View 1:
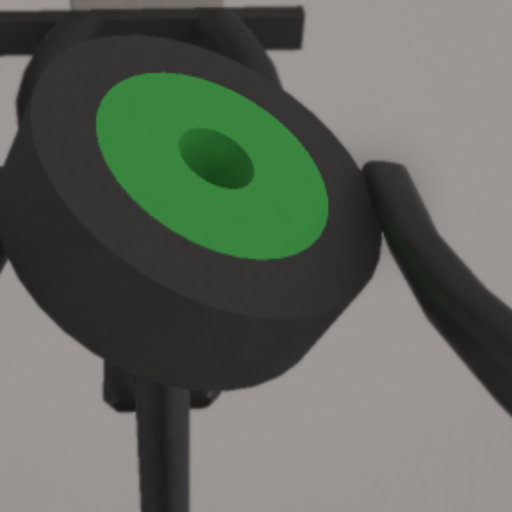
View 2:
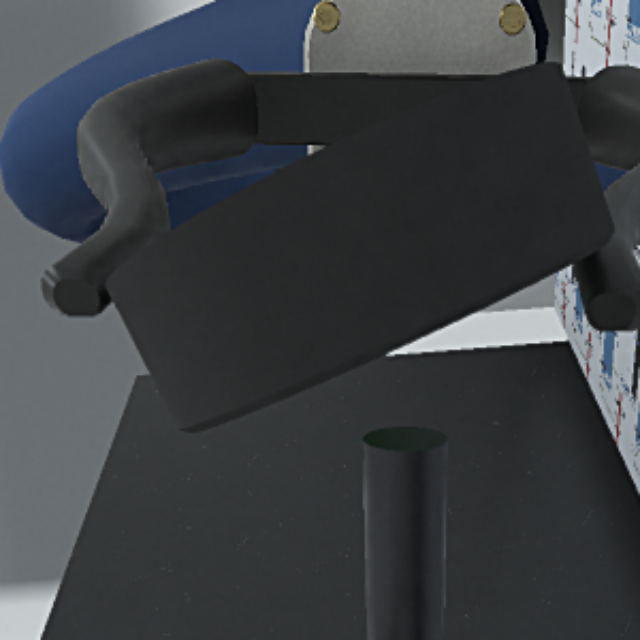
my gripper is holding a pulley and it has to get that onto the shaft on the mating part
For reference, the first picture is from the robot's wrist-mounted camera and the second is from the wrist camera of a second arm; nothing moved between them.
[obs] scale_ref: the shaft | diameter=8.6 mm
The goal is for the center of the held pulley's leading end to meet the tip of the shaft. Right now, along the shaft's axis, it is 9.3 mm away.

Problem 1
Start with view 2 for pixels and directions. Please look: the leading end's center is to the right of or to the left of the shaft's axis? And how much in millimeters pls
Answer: left, 1.2 mm
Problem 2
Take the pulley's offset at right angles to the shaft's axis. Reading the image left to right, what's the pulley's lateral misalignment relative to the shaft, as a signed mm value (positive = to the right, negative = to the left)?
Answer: -1.2 mm
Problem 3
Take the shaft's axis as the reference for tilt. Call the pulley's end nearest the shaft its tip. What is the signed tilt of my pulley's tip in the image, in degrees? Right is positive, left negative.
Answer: 23°
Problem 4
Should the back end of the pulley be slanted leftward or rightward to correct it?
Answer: It should be slanted rightward.
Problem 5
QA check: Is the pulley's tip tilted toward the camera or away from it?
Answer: The tip is tilted 8° toward the camera.
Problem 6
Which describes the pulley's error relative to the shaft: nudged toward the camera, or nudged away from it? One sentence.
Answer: It's nudged away from the camera.
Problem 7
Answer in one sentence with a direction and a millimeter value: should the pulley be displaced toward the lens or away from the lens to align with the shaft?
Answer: It should be displaced 2.5 mm toward the lens.
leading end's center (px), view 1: (168, 235)
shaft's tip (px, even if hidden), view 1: (160, 276)
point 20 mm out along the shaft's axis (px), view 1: (157, 156)
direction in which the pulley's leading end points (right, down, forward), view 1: [-0.42, 0.71, 0.57]
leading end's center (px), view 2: (393, 337)
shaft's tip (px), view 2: (405, 438)
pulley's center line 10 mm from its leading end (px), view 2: (350, 235)
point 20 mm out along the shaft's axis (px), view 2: (405, 220)
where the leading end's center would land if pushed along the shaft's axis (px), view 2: (393, 431)
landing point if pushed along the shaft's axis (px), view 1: (169, 288)
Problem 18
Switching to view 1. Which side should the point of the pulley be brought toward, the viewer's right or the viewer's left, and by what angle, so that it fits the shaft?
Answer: The viewer's right, 24°
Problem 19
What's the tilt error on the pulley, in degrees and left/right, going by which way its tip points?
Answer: 24° left
